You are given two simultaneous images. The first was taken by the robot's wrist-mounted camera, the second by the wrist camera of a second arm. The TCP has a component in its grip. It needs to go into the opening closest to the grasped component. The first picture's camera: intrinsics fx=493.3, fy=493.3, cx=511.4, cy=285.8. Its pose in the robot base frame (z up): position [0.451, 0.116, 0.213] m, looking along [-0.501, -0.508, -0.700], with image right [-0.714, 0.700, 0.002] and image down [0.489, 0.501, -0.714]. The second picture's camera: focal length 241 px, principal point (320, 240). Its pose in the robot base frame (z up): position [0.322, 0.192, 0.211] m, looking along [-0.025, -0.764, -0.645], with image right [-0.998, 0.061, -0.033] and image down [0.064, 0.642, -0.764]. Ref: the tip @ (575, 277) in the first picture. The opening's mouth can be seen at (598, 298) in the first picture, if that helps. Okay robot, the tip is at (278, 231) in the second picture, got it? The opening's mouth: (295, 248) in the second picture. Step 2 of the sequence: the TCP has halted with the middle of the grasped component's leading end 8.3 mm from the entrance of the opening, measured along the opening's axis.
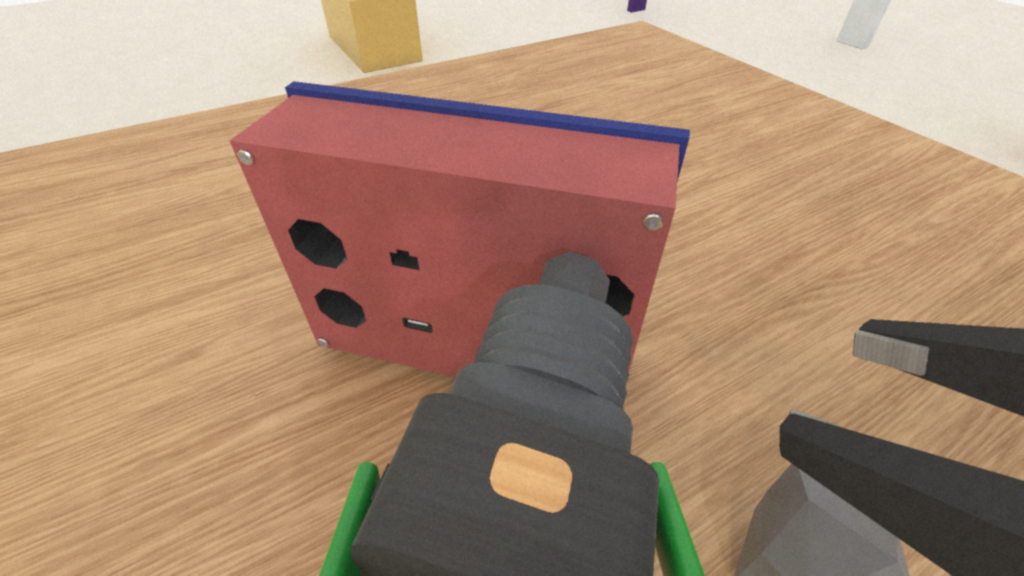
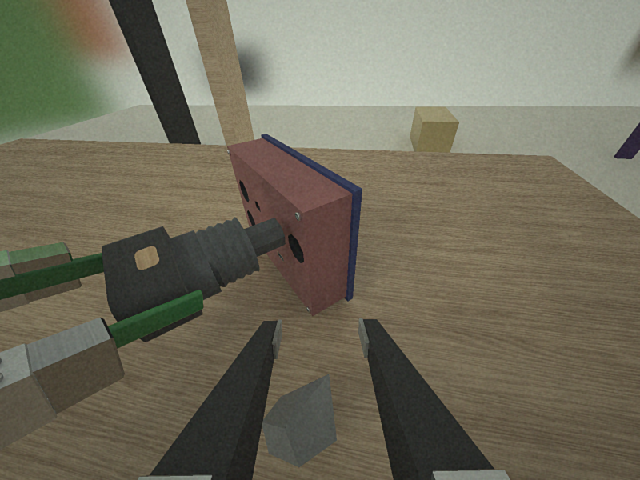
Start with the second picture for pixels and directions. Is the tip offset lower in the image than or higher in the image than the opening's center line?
Higher

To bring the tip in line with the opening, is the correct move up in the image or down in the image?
Down

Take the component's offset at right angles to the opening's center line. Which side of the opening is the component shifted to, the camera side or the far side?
The camera side, 3.9 mm.

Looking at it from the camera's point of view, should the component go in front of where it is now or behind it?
behind

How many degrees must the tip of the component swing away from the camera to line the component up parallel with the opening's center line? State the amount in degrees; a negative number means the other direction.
0.0
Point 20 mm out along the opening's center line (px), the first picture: (590, 337)
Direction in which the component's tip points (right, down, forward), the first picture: [0.26, -0.68, 0.69]
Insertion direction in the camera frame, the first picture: [0.26, -0.68, 0.69]
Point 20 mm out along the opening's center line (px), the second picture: (273, 258)
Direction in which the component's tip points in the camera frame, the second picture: [0.83, -0.38, 0.41]
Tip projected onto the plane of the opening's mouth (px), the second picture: (288, 227)
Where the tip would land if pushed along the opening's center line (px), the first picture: (579, 261)
